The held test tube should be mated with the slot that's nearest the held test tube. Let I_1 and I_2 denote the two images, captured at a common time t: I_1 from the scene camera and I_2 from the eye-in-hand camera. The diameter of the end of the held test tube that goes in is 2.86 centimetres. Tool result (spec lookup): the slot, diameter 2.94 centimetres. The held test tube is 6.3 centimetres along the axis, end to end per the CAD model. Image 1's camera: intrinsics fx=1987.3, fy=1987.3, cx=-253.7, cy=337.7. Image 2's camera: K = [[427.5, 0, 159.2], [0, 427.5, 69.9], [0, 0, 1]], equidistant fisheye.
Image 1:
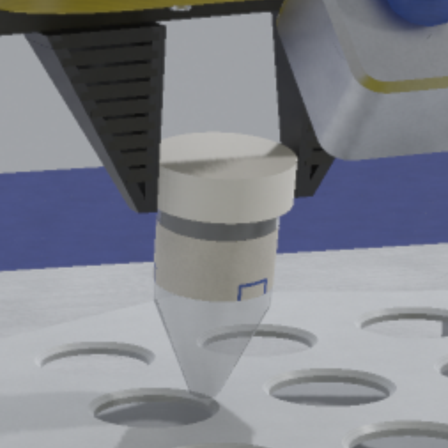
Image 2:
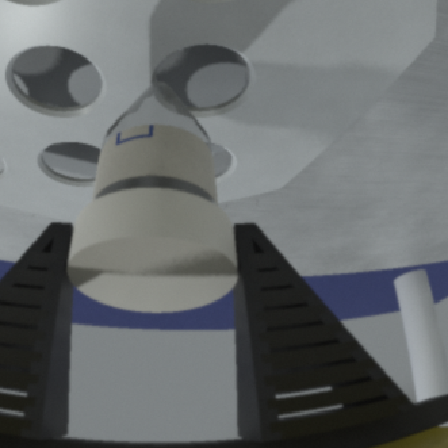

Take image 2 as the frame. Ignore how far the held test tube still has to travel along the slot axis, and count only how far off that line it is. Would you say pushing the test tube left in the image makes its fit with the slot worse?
Yes
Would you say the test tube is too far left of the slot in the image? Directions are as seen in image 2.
Yes
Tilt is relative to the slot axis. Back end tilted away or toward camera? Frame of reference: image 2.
toward
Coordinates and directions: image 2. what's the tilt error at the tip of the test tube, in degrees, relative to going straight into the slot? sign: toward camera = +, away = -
-9°
